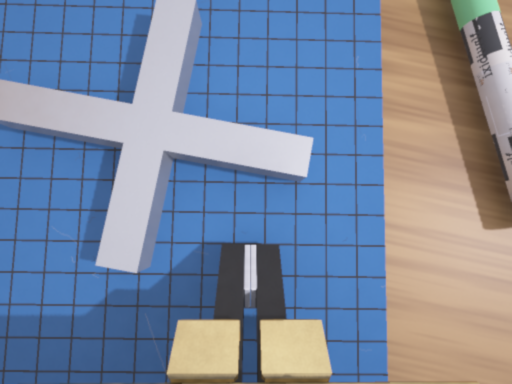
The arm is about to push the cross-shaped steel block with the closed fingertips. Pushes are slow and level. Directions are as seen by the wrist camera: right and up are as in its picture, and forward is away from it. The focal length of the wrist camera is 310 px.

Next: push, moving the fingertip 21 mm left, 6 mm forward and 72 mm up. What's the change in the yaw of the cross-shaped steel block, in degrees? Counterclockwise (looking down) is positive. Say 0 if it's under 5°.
29

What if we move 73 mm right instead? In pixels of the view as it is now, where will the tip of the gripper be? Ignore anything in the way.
(414, 253)
